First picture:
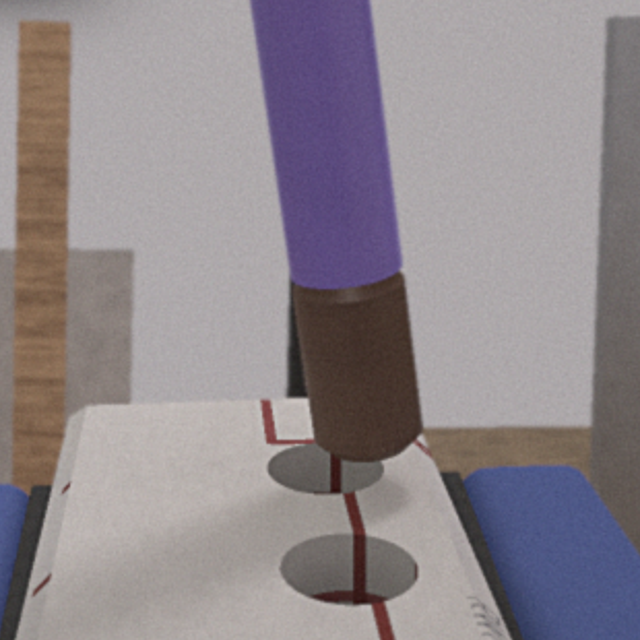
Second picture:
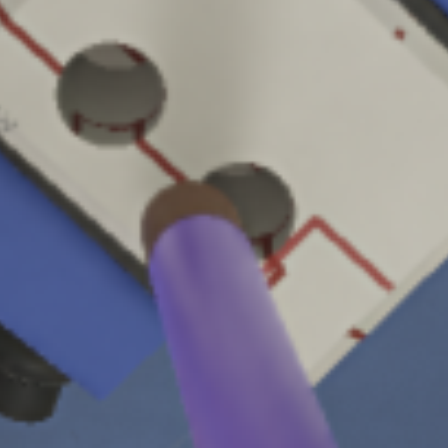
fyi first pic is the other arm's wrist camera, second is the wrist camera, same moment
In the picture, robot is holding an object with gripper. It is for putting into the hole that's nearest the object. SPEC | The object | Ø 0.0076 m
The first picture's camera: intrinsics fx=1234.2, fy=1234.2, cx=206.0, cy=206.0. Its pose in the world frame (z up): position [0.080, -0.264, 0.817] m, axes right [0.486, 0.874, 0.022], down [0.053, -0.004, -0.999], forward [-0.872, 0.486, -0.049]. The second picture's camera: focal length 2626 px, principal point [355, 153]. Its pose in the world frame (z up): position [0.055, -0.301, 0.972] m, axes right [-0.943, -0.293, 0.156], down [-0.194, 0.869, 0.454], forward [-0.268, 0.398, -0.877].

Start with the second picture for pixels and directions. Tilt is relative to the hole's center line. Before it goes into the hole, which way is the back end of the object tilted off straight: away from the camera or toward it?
The back end is tilted 6° toward the camera.
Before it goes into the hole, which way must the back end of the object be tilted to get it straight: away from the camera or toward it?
The back end must be tilted 6° away from the camera.
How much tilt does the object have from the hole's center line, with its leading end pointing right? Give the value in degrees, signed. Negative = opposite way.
-5
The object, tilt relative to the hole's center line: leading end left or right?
left
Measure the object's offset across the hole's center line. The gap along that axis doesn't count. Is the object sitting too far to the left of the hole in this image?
Yes
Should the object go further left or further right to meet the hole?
right
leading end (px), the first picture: [369, 443]
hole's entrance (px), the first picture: [325, 467]
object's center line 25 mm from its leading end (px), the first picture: [321, 89]
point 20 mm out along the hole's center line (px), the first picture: [322, 198]
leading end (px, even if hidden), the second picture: [188, 226]
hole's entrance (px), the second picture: [241, 213]
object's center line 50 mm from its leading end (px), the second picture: [256, 422]
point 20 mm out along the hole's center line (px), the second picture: [247, 304]
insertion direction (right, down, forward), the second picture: [-0.06, -0.30, 0.95]
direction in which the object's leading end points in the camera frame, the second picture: [-0.14, -0.20, 0.97]
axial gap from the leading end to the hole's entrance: 3.2 mm
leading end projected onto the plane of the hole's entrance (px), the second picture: [188, 213]
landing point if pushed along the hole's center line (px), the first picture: [369, 485]
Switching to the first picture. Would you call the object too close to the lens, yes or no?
Yes
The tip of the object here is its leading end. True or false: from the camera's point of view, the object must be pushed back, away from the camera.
True
